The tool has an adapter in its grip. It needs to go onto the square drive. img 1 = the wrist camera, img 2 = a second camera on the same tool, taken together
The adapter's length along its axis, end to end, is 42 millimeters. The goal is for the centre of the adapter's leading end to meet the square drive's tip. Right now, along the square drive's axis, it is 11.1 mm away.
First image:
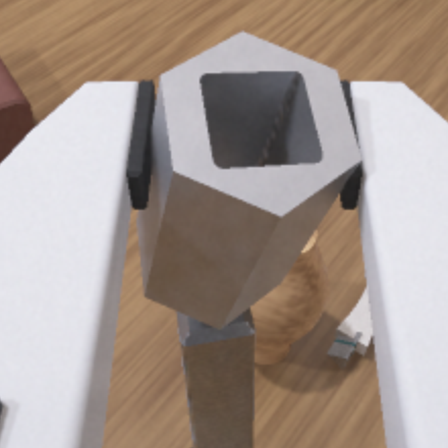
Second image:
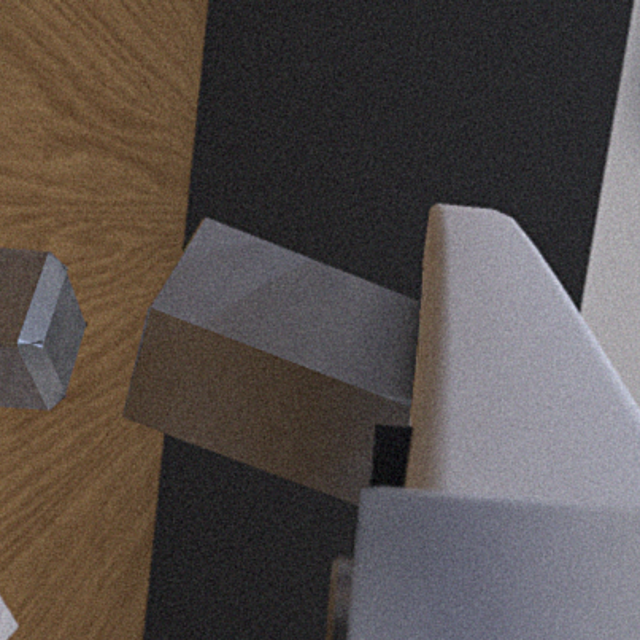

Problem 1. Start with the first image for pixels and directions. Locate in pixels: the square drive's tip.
(212, 302)
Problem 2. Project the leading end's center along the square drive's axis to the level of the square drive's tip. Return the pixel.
(210, 290)
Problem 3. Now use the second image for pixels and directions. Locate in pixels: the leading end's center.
(175, 323)
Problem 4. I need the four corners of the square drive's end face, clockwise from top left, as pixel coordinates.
(66, 263), (88, 324), (65, 401), (40, 344)
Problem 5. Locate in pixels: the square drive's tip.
(66, 333)
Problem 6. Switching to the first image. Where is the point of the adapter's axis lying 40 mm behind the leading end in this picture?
(257, 124)
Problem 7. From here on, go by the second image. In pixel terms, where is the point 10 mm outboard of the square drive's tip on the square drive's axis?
(161, 340)
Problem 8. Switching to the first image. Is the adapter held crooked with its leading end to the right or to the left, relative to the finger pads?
left
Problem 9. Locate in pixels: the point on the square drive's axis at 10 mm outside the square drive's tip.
(210, 269)
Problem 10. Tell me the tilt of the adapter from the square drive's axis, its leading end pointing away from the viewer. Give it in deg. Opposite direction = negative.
14
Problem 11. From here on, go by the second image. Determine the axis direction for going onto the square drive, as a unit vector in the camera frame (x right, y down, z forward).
[-0.99, -0.07, -0.09]
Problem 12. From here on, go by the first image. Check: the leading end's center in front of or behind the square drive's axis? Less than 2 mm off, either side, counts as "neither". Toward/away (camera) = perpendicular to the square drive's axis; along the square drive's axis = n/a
behind
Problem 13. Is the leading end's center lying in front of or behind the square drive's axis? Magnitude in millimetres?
behind, 2.5 mm
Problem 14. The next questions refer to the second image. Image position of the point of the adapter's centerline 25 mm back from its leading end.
(387, 404)
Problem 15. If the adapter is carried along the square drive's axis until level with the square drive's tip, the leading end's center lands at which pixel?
(71, 315)
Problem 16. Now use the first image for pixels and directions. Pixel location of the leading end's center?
(208, 252)
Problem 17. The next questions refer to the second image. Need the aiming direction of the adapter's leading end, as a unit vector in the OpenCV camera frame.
[-0.93, -0.36, -0.07]
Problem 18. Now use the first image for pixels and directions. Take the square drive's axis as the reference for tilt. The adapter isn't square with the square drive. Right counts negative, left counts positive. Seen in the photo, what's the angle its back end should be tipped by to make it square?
10°
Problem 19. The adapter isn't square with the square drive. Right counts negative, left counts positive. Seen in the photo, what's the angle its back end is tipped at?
-10°
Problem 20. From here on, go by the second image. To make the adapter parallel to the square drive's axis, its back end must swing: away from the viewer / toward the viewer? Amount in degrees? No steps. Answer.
away, 2 degrees
